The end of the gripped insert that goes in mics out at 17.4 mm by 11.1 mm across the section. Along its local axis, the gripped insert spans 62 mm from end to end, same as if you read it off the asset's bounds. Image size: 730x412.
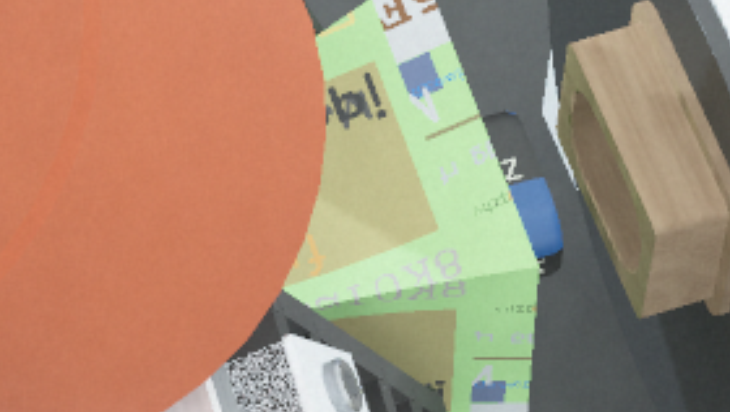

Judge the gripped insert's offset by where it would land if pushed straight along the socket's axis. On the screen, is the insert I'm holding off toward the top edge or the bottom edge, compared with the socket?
top
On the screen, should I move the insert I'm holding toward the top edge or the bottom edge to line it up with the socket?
bottom
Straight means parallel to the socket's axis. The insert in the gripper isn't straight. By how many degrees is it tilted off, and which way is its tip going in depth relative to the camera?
3°, tip toward the camera
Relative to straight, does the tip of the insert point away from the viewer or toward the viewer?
toward
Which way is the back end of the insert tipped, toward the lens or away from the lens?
Away from the lens
